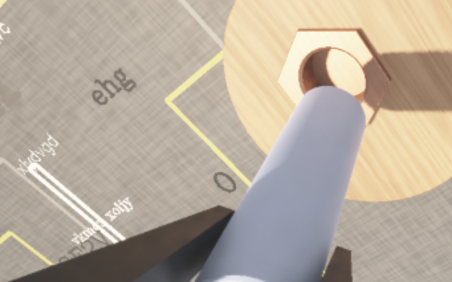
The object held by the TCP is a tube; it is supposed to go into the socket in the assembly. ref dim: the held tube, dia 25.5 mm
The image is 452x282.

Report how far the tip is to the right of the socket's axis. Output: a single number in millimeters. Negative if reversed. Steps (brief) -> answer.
Tip at (331, 119), socket at (332, 81)
Gap along the axis ≈ 32.3 mm
Pushed straight in, it lands at (351, 86)
Its miss has a component of 17.7 px to the right
Scale that way ≈ 2.38 px/mm
Offset = 17.7 / 2.38 = 7.4 mm
Answer: 7.4
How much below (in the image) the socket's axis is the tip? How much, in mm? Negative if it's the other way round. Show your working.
Tip at (331, 119), socket at (332, 81)
Gap along the axis ≈ 32.3 mm
Pushed straight in, it lands at (351, 86)
Its miss has a component of 4.4 px toward the bottom of the picture
Scale that way ≈ 2.32 px/mm
Offset = 4.4 / 2.32 = 1.9 mm
Answer: 1.9
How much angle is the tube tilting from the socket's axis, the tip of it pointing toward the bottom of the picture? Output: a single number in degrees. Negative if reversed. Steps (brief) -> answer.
Tip at (331, 119)
50 mm back along its center line: (299, 192)
If it were straight, that would be at (286, 191)
The difference has a component of 0.2 px toward the bottom of the picture
At about 2.99 px/mm, that's 0.2 / 2.99 = 0.1 mm
Its back end leans asin(0.1 / 50) = 0° that way
Answer: 0
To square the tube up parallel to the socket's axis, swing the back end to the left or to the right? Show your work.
Tip at (331, 119)
50 mm back along its center line: (299, 192)
If it were straight, that would be at (286, 191)
The difference has a component of 13.0 px to the right
At about 3.41 px/mm, that's 13.0 / 3.41 = 3.8 mm
Its back end leans asin(3.8 / 50) = 4° that way, so its tip points to the left
Answer: Left
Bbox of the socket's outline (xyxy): [301, 50, 364, 111]
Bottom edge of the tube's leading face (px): (334, 150)
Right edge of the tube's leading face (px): (366, 119)
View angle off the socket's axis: 26°
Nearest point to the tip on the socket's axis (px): (310, 113)
